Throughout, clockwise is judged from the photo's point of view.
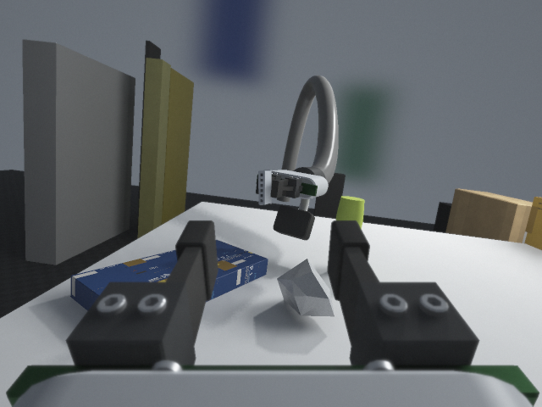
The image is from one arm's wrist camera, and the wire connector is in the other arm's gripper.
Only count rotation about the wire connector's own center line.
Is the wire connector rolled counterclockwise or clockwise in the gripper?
Counterclockwise
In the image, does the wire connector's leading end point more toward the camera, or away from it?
Toward
